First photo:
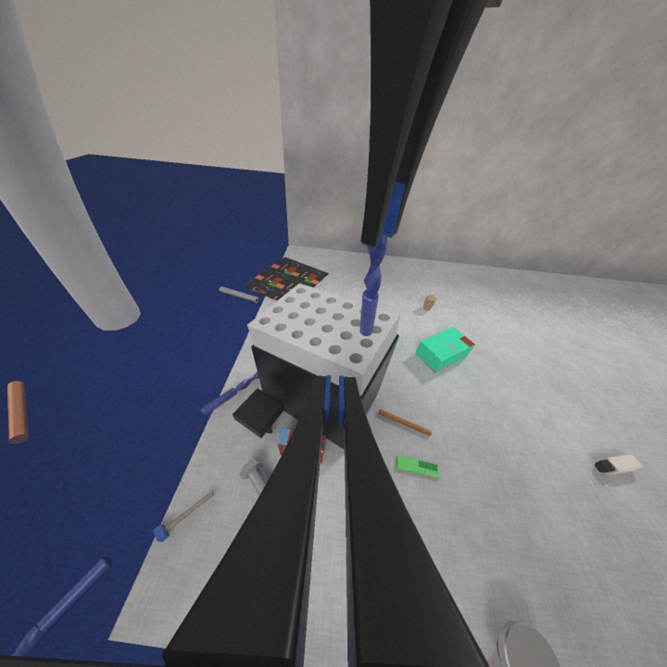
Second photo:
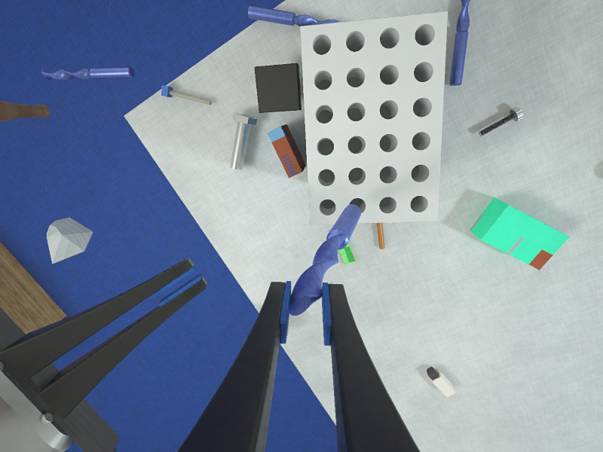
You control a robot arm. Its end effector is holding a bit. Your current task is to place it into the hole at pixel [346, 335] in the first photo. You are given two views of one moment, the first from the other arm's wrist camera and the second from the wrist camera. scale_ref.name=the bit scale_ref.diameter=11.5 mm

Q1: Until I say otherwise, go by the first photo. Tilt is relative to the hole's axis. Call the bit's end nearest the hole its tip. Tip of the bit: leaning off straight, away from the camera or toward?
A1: Away
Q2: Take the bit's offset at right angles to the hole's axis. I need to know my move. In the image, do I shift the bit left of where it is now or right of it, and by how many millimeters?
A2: Left of it, 18.0 mm
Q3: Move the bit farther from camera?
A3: Yes
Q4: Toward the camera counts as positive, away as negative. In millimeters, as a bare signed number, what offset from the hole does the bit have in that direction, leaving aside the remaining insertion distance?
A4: 13.2
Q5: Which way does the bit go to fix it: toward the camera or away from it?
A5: Away from the camera, 13.2 mm.
